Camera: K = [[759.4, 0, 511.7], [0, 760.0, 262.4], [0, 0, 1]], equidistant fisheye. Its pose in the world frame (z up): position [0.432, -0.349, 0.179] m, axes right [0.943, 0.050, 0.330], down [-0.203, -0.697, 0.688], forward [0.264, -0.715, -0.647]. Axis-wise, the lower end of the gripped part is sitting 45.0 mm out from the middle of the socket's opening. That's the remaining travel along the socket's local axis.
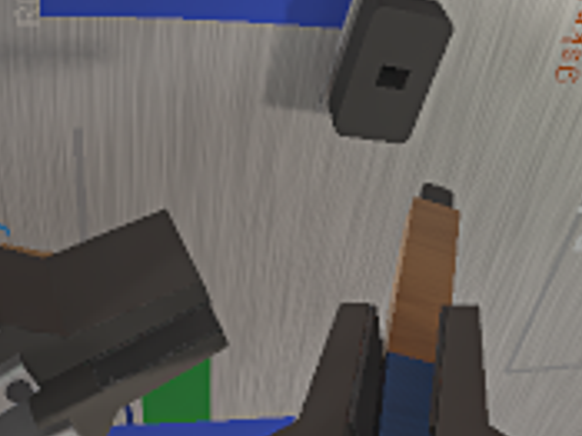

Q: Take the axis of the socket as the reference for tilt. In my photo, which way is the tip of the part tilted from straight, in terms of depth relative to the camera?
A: Away from the camera
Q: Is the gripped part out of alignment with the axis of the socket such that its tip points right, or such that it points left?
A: Right
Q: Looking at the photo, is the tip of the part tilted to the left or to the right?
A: To the right.
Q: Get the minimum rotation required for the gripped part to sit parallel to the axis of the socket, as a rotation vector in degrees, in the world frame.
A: [7, 20, 0]
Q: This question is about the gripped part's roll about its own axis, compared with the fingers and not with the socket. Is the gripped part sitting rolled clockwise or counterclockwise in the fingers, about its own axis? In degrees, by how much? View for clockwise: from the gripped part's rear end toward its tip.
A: Can't tell exactly from this view: probably between 35 degrees clockwise and 0 degrees. I'd look again from closer, or from another side.
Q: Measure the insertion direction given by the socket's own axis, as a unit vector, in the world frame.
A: [0.00, 0.00, -1.00]
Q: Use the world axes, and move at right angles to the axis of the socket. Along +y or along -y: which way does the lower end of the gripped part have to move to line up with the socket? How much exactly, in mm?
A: 1 mm +y
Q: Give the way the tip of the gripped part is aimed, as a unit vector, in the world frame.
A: [0.33, -0.12, -0.94]
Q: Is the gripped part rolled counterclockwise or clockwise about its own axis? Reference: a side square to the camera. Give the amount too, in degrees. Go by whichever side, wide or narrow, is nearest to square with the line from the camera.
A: Hard to tell from this view: probably between 19 degrees clockwise and 16 degrees counterclockwise. A closer look or another angle would help.
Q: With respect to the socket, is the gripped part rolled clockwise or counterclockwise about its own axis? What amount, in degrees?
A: Unclear from this view: probably between 14 degrees clockwise and 21 degrees counterclockwise. A closer look or another angle would help.
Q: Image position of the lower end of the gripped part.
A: (436, 190)
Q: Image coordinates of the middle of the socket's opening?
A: (392, 77)
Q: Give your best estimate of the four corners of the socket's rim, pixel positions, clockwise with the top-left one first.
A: (382, 65), (410, 70), (402, 90), (374, 85)
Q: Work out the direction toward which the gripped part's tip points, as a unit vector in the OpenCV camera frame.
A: [0.00, -0.63, 0.78]
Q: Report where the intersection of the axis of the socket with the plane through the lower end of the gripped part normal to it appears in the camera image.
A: (438, 186)
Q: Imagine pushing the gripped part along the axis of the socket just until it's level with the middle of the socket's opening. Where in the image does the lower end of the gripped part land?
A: (391, 81)
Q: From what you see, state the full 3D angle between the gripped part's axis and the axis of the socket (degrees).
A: 21
